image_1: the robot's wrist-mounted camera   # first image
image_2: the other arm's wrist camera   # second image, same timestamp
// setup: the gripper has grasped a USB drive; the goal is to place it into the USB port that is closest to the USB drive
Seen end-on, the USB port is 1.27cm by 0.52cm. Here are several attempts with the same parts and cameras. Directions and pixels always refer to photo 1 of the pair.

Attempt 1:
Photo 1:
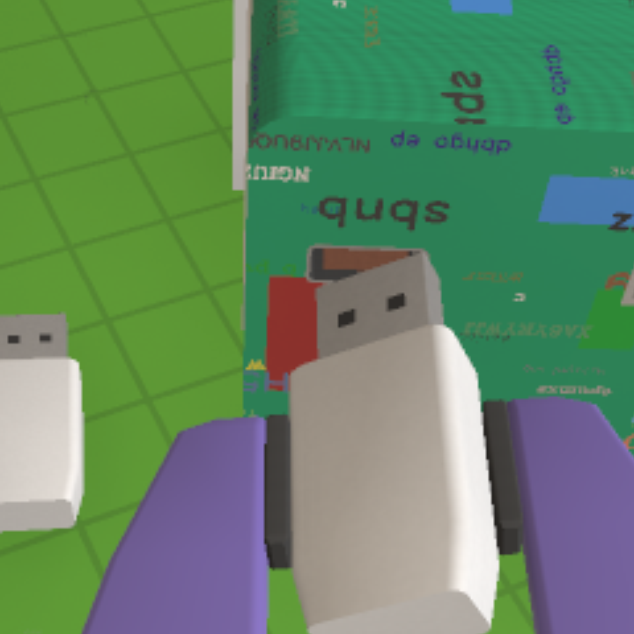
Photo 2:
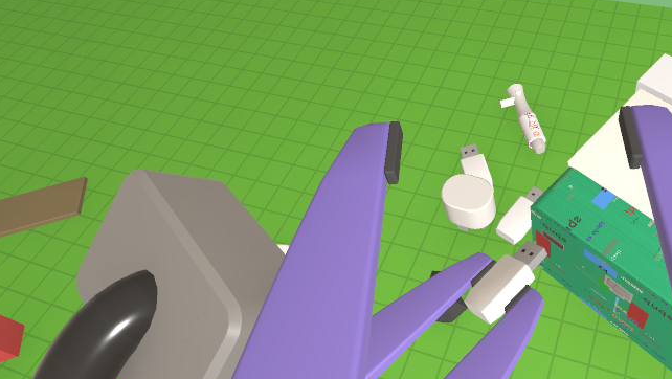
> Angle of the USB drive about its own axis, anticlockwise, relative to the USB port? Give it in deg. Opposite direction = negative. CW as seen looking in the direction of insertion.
28

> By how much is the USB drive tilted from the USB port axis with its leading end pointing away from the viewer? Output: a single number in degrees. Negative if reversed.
1

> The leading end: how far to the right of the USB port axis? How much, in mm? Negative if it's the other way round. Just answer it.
1
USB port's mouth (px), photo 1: [366, 265]

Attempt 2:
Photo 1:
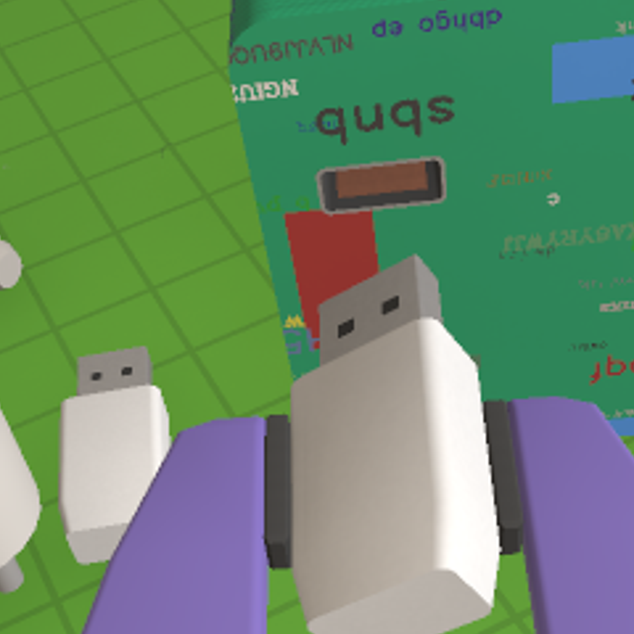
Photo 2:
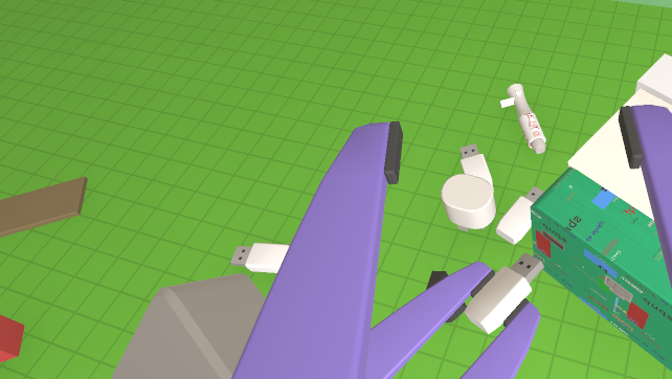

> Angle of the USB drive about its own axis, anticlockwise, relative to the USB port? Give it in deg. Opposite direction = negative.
28

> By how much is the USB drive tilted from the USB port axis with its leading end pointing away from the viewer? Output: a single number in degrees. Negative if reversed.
0

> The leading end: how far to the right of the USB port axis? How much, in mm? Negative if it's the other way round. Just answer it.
-1
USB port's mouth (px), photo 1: [381, 185]

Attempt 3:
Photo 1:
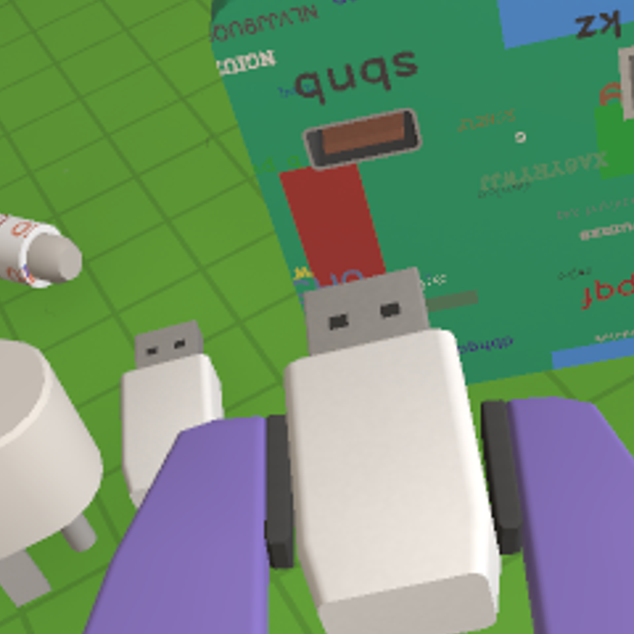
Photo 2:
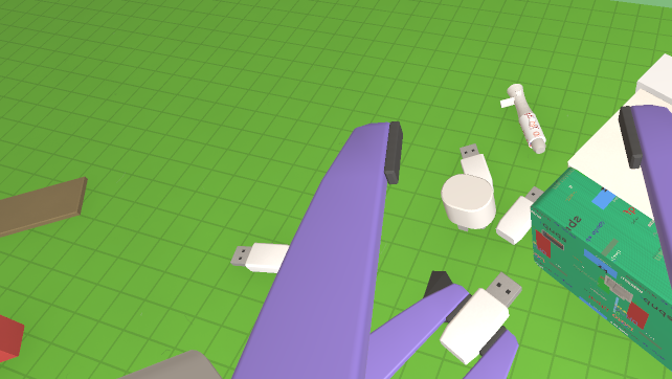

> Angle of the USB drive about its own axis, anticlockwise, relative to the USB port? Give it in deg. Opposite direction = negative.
0

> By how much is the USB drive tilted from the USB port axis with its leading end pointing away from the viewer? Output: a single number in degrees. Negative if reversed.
1

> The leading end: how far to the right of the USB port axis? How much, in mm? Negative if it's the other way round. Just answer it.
-1
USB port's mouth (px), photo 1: [362, 139]

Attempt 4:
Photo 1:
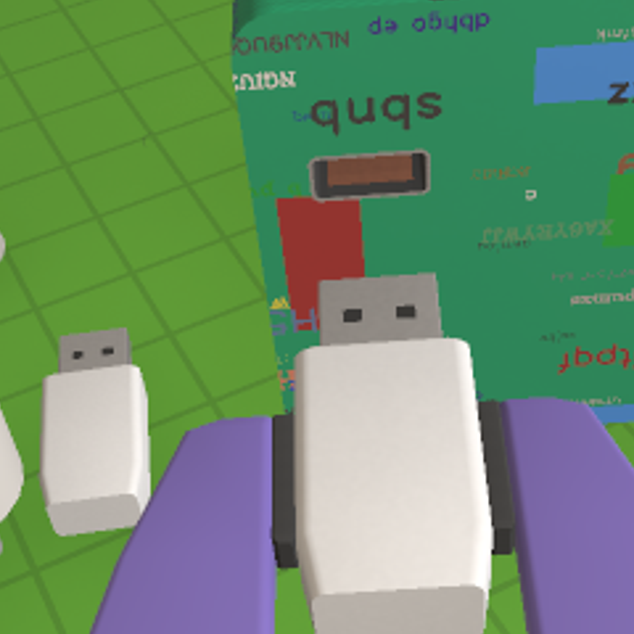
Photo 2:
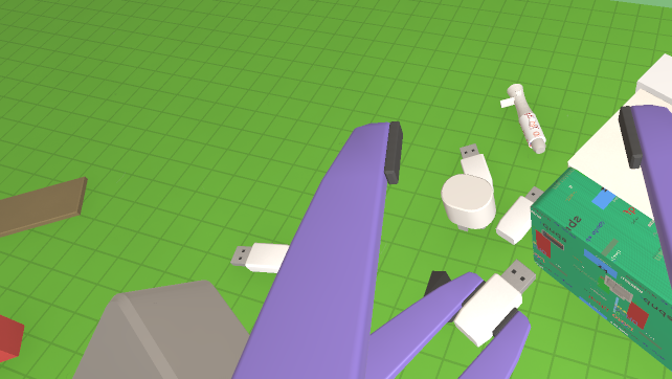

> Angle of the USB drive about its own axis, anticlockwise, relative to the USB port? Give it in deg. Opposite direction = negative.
0

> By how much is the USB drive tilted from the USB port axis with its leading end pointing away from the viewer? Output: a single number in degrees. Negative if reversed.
0

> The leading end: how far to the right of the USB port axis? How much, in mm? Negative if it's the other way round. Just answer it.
0
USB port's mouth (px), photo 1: [370, 175]

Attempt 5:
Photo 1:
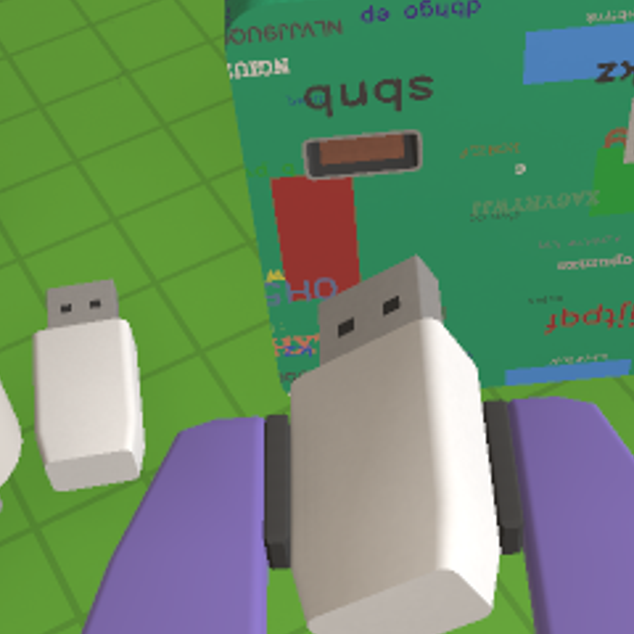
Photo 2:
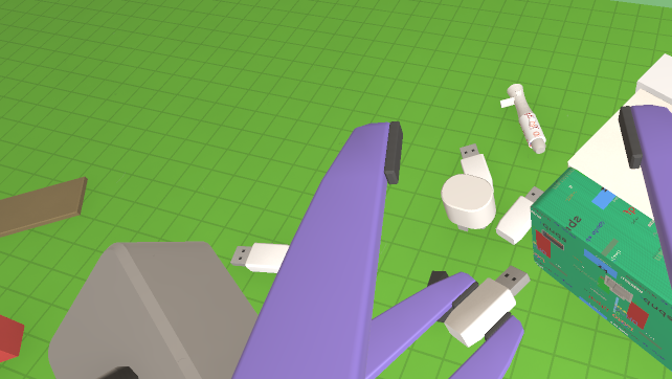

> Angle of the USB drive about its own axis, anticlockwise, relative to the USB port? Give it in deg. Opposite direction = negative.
29

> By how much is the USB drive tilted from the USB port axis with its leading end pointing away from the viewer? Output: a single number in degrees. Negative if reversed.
5
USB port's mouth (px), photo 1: [362, 155]

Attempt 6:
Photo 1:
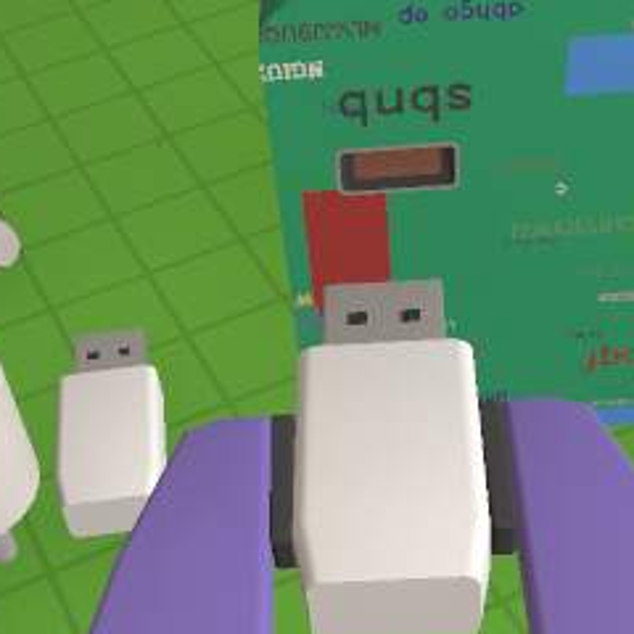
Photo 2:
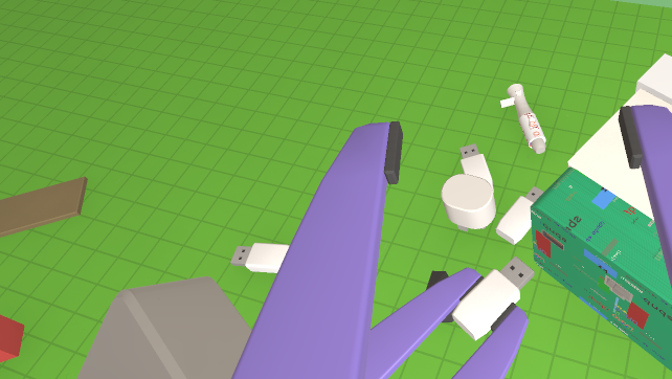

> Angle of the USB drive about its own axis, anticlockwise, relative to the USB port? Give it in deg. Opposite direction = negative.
0

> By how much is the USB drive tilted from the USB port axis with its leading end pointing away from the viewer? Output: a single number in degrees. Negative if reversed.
2

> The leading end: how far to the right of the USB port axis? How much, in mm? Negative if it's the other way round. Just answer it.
-3
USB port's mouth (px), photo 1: [397, 169]
